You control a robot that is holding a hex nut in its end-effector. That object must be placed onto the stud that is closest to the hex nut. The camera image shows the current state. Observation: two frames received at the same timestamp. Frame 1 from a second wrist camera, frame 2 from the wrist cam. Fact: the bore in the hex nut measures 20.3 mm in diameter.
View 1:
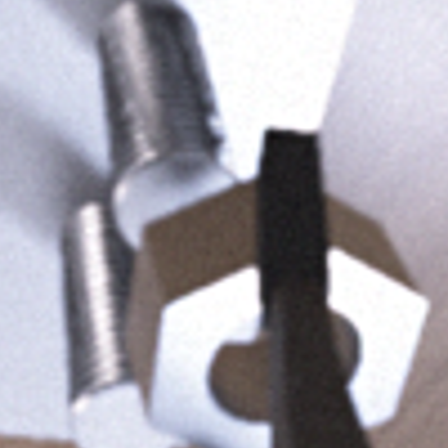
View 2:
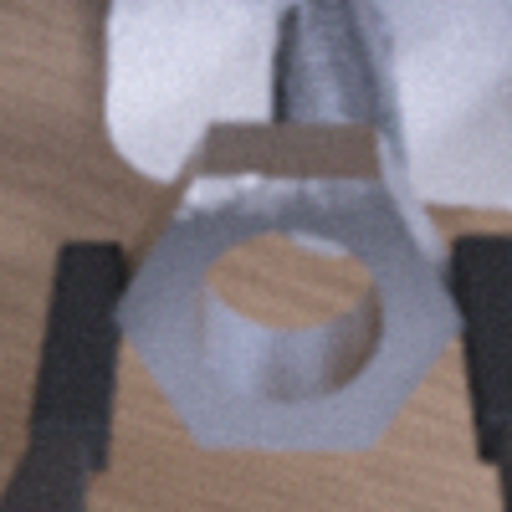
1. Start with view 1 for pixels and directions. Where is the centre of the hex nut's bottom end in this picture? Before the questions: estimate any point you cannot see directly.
x=252, y=280
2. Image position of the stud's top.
x=179, y=209
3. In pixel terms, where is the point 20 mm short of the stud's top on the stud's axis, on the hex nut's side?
x=195, y=293
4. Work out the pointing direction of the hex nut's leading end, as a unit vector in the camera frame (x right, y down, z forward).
[-0.24, -0.55, 0.80]
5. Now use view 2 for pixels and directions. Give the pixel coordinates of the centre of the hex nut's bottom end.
x=289, y=252
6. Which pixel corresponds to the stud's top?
x=338, y=196
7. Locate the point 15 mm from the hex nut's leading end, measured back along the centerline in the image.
x=288, y=311
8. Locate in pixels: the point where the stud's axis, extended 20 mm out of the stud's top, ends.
x=341, y=275
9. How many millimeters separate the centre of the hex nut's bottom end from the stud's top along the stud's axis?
25 mm
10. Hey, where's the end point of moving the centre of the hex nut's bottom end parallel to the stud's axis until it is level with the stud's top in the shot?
x=291, y=154
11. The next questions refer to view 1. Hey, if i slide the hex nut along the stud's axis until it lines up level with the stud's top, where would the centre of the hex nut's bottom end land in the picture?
x=226, y=176
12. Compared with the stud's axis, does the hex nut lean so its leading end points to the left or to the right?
left
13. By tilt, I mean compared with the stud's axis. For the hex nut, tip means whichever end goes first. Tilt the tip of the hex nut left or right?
Right
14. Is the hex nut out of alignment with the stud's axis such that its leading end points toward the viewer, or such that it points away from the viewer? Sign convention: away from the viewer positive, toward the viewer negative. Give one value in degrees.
-1.7
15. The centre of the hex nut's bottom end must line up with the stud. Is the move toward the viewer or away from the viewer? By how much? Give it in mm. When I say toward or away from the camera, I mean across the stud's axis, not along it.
away, 4 mm
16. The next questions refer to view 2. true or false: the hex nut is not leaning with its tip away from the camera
false
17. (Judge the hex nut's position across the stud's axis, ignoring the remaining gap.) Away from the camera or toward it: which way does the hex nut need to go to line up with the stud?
away
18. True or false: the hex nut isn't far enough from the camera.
True
